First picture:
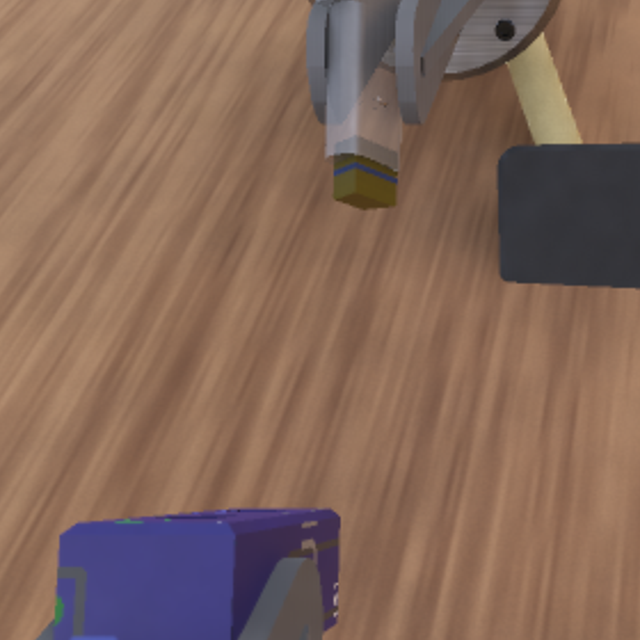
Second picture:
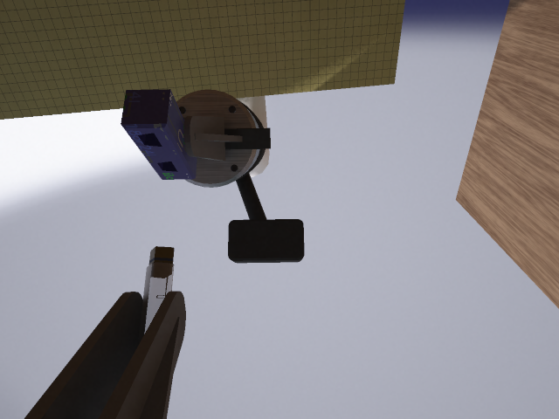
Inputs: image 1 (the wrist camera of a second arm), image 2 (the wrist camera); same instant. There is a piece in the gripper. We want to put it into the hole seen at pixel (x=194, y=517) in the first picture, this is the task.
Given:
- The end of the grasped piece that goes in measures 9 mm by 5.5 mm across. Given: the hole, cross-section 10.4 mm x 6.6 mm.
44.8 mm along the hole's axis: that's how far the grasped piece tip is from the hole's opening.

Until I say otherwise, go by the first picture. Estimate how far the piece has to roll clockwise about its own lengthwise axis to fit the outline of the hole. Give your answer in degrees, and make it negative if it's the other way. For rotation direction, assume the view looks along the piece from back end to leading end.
-32

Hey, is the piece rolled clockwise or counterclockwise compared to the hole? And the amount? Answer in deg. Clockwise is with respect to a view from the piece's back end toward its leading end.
32° clockwise

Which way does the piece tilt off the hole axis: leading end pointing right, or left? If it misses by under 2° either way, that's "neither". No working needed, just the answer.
neither

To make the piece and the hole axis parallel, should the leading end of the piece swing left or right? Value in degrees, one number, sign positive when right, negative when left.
0

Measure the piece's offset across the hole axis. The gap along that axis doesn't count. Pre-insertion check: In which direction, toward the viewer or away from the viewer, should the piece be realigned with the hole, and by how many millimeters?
Toward the viewer, 26.8 mm

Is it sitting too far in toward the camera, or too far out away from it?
Too far out away from it

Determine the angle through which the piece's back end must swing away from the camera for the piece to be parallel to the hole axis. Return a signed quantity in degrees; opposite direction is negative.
0

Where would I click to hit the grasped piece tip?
[362, 202]

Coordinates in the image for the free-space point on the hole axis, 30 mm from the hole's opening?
[206, 250]

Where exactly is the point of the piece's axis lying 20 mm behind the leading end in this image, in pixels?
[365, 73]

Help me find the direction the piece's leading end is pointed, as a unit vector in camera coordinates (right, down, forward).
[0.00, 0.99, -0.12]

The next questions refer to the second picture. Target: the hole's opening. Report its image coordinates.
[167, 166]

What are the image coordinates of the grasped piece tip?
[161, 249]

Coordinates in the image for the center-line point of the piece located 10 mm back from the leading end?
[158, 280]

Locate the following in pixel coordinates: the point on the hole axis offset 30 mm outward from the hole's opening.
[160, 232]

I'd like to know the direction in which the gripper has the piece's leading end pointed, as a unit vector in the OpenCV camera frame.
[-0.01, -0.94, 0.34]

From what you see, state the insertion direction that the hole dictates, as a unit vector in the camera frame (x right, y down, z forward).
[-0.01, -0.94, 0.34]

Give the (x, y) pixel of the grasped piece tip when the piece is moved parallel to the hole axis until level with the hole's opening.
[173, 128]

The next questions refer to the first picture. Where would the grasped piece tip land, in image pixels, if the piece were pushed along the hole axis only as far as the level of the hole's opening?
[354, 509]

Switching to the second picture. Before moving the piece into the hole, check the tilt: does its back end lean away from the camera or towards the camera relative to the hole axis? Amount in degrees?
0°
